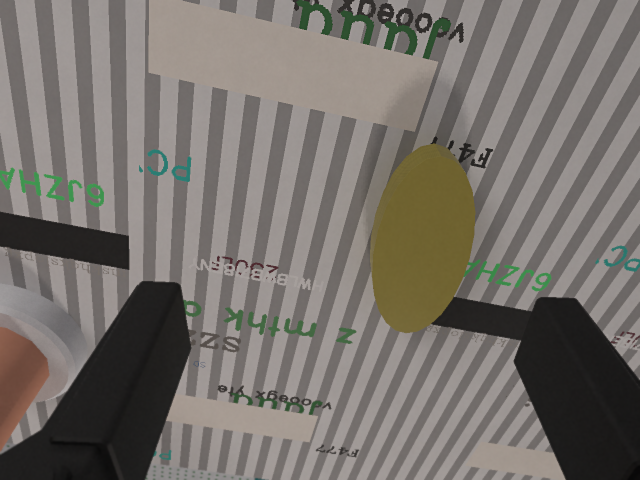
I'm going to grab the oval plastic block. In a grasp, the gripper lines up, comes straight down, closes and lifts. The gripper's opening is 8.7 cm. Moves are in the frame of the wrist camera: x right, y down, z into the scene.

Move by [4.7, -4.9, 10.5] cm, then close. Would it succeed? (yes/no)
yes

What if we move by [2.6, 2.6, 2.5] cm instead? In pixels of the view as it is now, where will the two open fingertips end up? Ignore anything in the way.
[292, 387] and [570, 398]

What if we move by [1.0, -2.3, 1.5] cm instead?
[237, 228] and [536, 240]
